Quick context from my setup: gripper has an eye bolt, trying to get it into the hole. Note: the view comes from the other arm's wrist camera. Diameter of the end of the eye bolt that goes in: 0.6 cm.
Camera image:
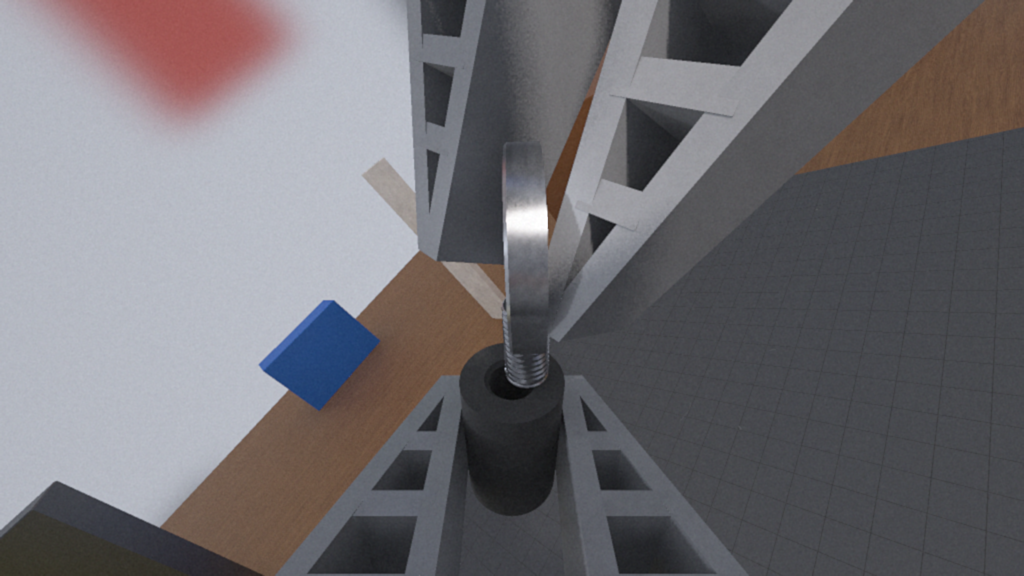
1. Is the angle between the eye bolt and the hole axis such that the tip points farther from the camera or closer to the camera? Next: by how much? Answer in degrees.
0°
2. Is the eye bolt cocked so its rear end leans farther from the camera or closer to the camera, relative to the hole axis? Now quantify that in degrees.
0°
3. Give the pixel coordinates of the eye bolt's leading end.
(527, 372)
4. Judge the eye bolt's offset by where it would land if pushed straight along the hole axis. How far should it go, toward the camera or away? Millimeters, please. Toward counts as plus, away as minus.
+0.9 mm
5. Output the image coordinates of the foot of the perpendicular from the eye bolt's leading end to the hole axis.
(512, 377)
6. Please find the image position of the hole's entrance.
(512, 378)
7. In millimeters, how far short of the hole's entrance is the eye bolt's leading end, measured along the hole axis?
0.3 mm
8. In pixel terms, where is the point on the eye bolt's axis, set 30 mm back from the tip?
(522, 153)
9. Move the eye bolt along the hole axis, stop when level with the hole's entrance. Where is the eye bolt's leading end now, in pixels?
(527, 373)
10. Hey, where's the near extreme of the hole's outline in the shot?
(511, 397)
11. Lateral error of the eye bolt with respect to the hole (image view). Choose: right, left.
Right
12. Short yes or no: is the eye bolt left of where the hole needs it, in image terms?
No
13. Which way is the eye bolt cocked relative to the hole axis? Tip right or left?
Right
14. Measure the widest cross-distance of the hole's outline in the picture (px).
47 px
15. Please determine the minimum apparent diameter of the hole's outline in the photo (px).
36 px
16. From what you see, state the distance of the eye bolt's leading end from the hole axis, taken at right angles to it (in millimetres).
2.2 mm
